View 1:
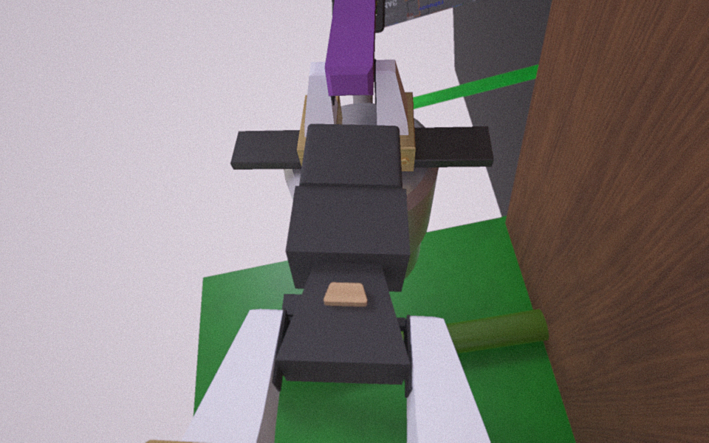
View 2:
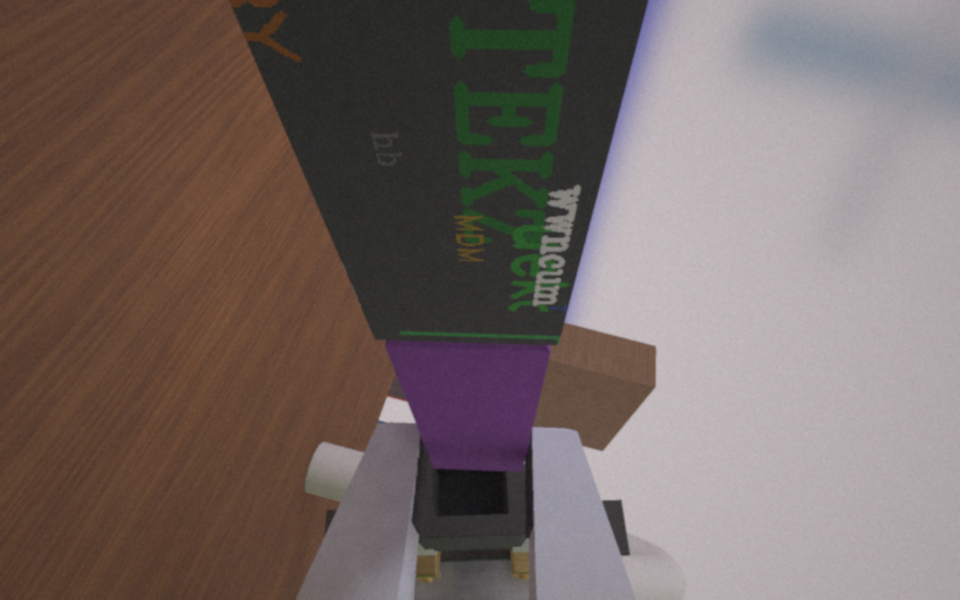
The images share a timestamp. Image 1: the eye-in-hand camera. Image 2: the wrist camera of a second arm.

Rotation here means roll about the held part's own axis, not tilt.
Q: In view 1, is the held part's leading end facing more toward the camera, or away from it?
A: away
